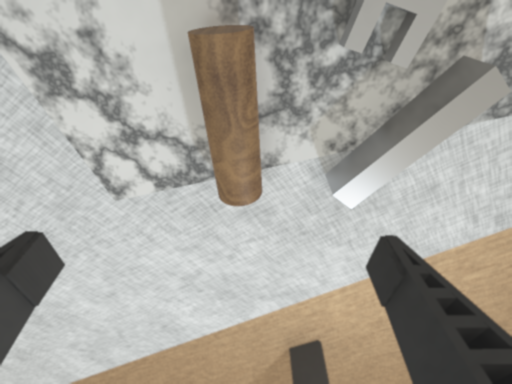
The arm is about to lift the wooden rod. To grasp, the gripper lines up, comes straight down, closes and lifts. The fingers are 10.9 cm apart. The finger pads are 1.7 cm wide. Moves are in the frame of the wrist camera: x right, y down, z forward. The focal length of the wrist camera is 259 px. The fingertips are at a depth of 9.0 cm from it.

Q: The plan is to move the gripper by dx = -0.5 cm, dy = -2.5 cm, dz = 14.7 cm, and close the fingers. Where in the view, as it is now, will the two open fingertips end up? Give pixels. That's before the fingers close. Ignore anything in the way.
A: (174, 185) and (294, 187)

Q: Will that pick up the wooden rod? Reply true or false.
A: true

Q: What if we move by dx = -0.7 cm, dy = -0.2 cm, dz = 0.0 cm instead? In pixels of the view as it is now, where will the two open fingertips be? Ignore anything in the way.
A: (35, 242) and (352, 245)

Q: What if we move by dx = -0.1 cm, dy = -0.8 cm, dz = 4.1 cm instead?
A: (116, 215) and (333, 218)
